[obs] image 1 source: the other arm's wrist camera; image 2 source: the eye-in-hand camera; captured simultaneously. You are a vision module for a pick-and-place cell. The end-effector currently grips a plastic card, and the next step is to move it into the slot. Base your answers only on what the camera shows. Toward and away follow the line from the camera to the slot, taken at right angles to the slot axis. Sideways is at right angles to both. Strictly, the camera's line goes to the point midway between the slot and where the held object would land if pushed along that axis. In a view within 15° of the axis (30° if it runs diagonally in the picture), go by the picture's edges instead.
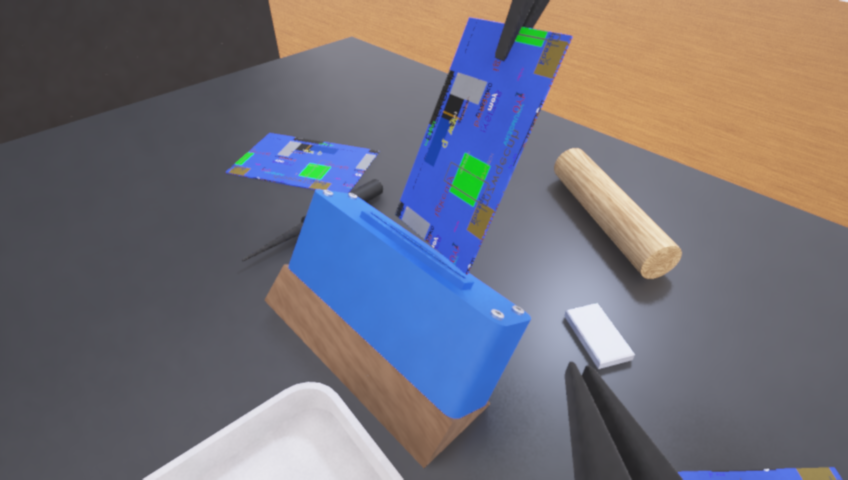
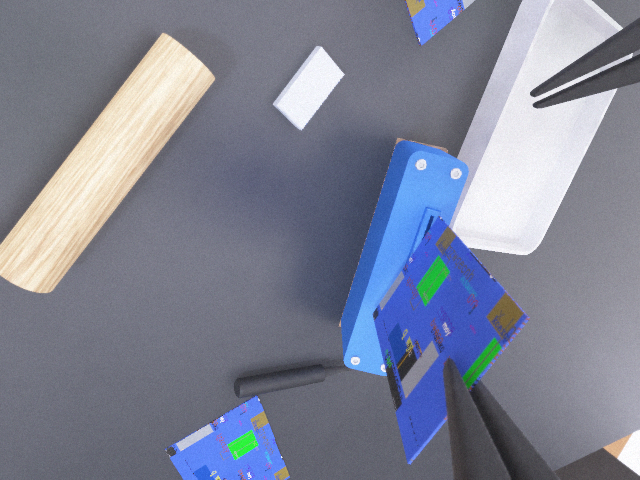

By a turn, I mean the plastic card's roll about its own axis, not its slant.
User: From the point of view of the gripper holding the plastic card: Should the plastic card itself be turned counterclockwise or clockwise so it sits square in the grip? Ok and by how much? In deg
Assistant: counterclockwise, 14.5°

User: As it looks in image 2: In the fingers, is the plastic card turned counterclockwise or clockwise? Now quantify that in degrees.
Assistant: clockwise, 14.5°

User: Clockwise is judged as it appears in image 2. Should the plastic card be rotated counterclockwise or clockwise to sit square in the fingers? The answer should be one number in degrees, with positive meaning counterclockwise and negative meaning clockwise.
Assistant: 14.5

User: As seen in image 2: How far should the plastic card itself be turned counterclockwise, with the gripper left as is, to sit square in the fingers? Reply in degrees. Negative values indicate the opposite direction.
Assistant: 14.5
